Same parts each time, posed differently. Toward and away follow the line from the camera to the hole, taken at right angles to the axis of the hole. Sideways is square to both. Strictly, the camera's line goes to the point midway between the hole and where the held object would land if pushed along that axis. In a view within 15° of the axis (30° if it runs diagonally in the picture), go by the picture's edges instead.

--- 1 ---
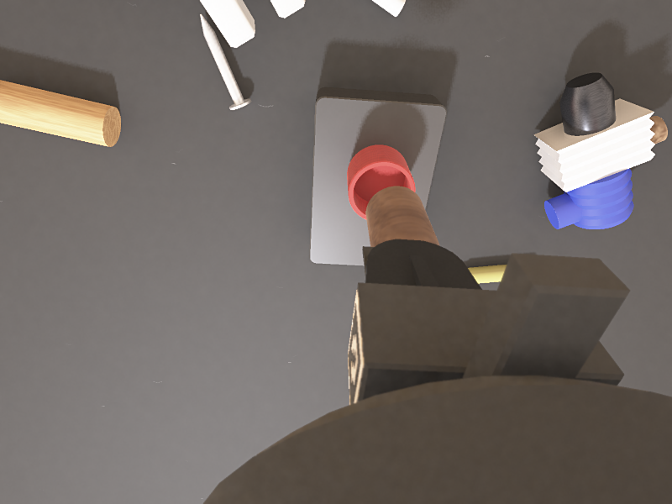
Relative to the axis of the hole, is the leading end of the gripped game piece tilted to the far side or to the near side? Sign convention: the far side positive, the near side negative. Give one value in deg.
0
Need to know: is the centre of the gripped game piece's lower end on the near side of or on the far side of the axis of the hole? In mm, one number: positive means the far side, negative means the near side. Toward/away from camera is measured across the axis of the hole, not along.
-6
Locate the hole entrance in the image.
(381, 193)
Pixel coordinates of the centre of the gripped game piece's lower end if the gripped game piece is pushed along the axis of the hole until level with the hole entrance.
(385, 179)

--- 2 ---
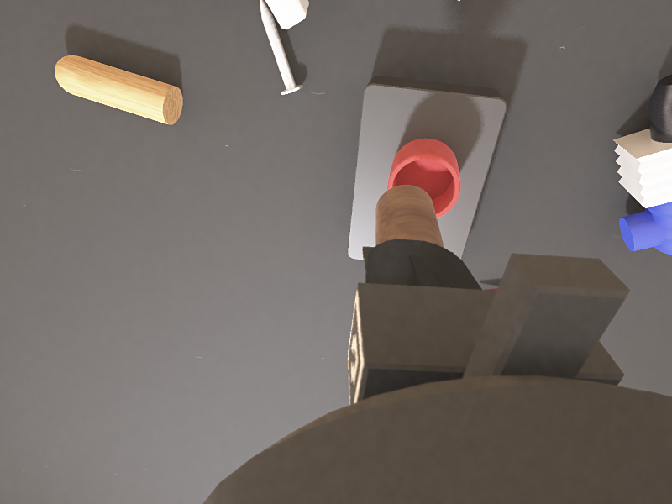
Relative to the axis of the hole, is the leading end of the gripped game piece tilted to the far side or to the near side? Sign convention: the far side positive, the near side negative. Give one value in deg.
-2
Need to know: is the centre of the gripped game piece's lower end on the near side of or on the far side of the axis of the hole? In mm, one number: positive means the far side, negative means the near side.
-1
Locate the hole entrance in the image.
(423, 189)
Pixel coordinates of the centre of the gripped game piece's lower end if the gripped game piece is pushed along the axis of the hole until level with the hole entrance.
(407, 186)

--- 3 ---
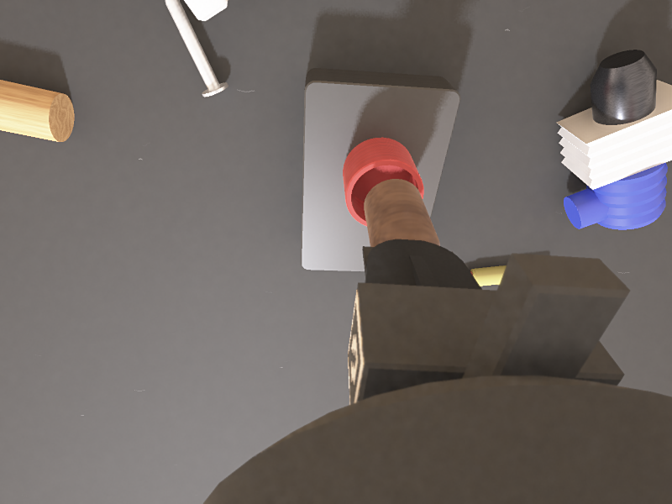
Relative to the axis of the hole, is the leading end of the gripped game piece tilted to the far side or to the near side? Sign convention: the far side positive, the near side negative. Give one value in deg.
0
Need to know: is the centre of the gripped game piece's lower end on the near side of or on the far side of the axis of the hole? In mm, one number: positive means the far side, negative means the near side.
1
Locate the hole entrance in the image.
(384, 196)
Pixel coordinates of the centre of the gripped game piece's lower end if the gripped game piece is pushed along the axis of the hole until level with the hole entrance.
(390, 196)

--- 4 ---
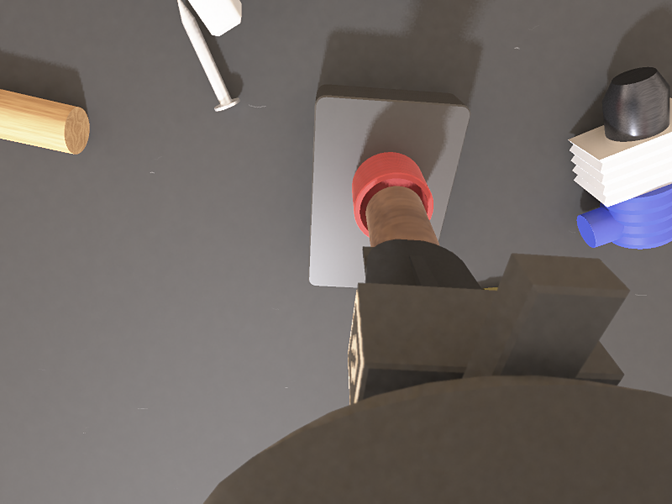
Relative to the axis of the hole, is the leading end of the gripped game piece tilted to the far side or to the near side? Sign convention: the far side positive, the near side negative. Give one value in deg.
0
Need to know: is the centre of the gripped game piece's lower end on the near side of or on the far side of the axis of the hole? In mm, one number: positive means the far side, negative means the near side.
0
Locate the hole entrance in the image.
(393, 210)
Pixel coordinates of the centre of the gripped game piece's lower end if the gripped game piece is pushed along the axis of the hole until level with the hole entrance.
(393, 210)

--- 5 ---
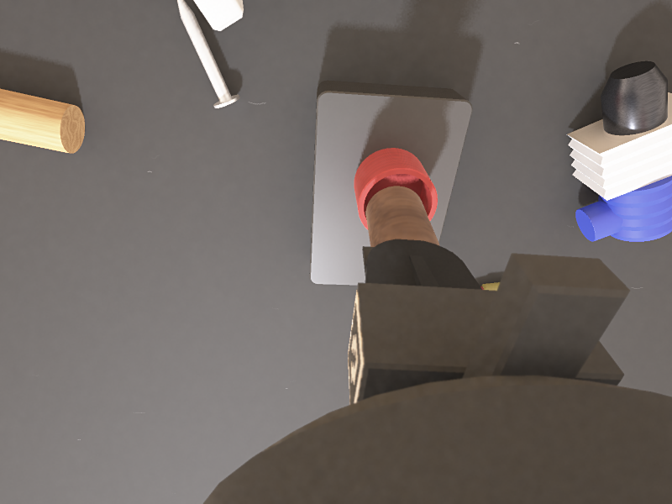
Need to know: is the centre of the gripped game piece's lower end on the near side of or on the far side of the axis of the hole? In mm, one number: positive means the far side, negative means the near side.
1
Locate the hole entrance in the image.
(397, 206)
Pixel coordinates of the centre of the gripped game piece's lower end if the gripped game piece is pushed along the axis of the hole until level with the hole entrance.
(393, 210)
